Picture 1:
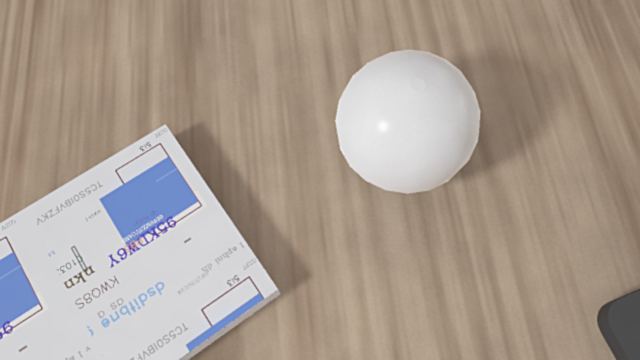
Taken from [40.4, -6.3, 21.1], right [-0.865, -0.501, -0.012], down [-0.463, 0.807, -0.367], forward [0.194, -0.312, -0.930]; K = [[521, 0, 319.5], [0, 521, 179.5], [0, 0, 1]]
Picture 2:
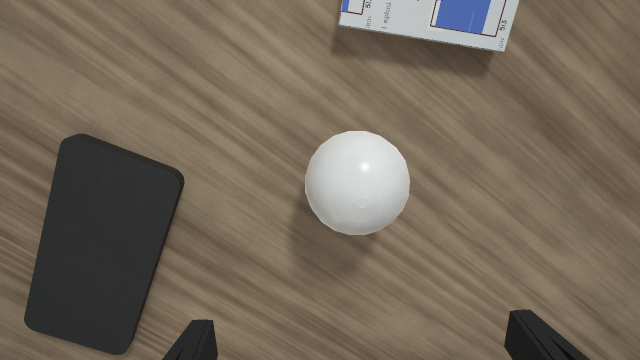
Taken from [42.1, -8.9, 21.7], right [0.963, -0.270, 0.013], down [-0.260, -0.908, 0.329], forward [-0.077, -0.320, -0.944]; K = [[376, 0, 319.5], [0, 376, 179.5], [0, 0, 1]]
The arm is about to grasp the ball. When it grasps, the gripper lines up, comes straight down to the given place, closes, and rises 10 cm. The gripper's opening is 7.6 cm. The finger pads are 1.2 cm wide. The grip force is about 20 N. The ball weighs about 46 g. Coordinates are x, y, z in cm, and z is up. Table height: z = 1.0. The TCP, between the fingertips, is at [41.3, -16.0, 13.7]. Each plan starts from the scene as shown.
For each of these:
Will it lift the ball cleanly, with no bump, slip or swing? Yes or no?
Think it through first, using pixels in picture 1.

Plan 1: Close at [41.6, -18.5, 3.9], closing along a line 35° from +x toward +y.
Open fingertips: [359, 79] and [556, 64]
Their height above the table: 2.9 cm
Way in: a finger hits the ball at [362, 73].
Answer: No

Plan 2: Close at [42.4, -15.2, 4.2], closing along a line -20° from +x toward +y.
Open fingertips: [333, 58] and [476, 202]
Their height above the table: 3.2 cm
Way in: clear.
The fingers overlap it by 2.1 cm from their tips.
Width at the pads: 5.0 cm
Once gripped, the pads press on it about 10° from head-on.
Weight: about 46 g
Center of mass: [406, 122], 0.5 cm horizontally from the middle of where it's gripped
The pads can hold that.
Answer: Yes

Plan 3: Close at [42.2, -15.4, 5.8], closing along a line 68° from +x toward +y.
Open fingertips: [326, 166] and [497, 43]
Their height above the table: 4.8 cm
Way in: clear.
The fingers overlap it by 0.5 cm from their tips.
They meet a corner or a slope.
That's too steep for friction to hold.
Answer: No

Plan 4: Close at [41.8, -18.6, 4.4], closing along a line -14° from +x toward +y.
Open fingertips: [381, 5] and [539, 123]
Their height above the table: 3.4 cm
Way in: clear.
The fingers overlap it by 0.5 cm from their tips.
They only catch its edge, so the first finger pushes it aside.
Answer: No

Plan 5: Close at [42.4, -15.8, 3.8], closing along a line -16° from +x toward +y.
Open fingertips: [335, 56] and [486, 186]
Their height above the table: 2.8 cm
Way in: clear.
The fingers overlap it by 2.5 cm from their tips.
Width at the pads: 5.1 cm
Once gripped, the pads press on it about 10° from head-on.
Weight: about 46 g
Center of mass: [406, 122], 0.1 cm horizontally from the middle of where it's gripped
The pads can hold that.
Answer: Yes

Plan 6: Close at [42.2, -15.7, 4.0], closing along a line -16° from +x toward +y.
Open fingertips: [337, 57] and [491, 188]
Their height above the table: 3.0 cm
Way in: clear.
The fingers overlap it by 2.3 cm from their tips.
Width at the pads: 5.0 cm
Once gripped, the pads press on it about 10° from head-on.
Weight: about 46 g
Center of mass: [406, 122], 0.1 cm horizontally from the middle of where it's gripped
The pads can hold that.
Answer: Yes
